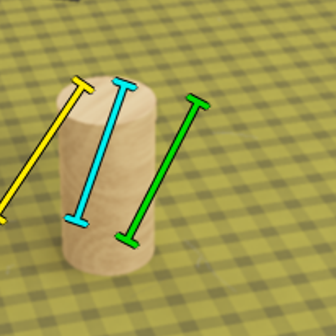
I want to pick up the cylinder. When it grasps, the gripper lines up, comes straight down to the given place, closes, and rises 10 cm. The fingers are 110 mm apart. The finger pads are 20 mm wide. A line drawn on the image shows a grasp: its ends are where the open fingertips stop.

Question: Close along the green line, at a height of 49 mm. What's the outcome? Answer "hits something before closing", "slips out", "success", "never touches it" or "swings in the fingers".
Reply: slips out
